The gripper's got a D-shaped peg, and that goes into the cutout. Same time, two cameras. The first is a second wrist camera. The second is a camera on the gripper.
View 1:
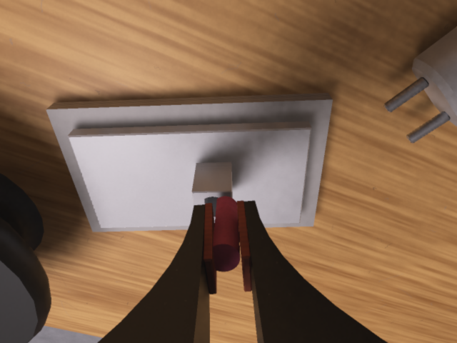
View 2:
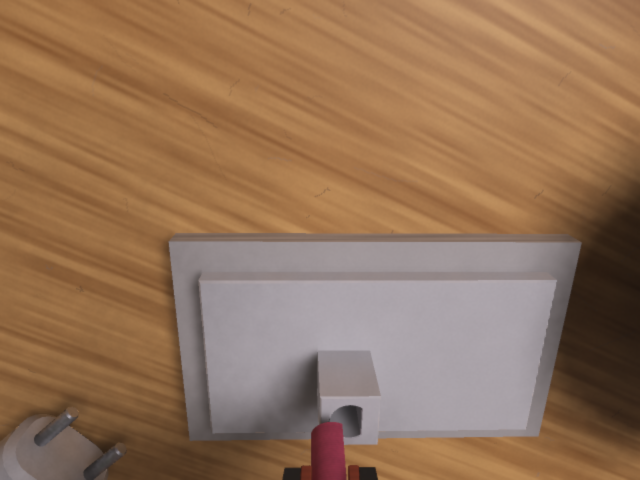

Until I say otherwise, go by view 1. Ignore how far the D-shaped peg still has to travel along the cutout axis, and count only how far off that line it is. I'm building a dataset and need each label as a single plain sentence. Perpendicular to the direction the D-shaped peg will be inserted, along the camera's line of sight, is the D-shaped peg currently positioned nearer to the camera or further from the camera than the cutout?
It is positioned nearer to the camera.
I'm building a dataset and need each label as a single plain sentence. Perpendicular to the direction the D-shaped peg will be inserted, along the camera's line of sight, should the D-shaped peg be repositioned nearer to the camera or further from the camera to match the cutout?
It should be repositioned further from the camera.
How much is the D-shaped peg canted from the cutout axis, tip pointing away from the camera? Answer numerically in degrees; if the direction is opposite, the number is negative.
12
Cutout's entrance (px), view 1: (212, 207)
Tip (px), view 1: (225, 207)
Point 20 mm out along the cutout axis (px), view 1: (210, 245)
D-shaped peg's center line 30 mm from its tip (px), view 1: (223, 256)
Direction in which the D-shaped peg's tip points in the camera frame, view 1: [0.01, -0.38, 0.93]
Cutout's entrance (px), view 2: (349, 422)
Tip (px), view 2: (330, 434)
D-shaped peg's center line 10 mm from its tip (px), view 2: (332, 473)
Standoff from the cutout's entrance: 0.24 cm
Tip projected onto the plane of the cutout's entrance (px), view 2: (330, 427)
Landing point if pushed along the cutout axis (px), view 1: (225, 203)
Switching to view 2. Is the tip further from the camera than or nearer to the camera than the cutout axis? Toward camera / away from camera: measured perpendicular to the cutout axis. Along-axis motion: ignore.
Further
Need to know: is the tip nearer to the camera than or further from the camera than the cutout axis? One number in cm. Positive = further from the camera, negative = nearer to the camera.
0.10
